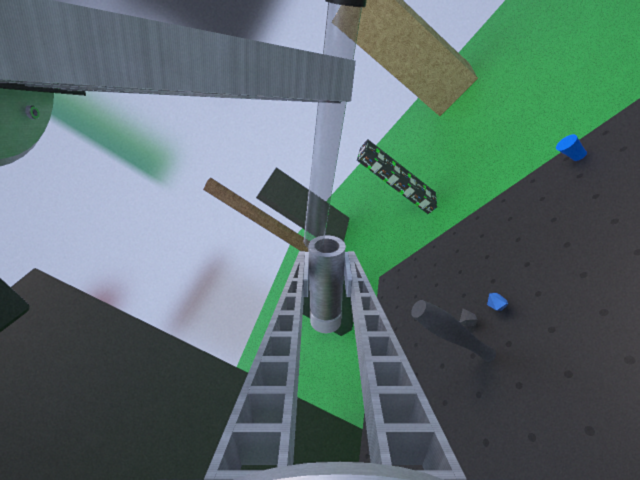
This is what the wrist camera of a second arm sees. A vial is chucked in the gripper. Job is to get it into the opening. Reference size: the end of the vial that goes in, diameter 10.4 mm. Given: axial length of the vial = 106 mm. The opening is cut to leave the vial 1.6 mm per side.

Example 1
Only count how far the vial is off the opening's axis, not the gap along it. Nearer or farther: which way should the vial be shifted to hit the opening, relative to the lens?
Farther
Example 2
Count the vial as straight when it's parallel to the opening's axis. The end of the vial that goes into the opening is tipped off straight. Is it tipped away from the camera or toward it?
away
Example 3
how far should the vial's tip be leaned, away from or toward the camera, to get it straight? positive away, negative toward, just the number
-8°
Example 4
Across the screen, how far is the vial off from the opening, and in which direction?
7.1 mm to the left
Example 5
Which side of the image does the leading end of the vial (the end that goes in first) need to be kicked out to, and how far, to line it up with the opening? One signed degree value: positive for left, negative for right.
-6°
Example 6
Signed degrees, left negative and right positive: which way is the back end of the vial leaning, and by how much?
+6°
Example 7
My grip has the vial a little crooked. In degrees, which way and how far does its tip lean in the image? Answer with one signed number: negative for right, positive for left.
6°
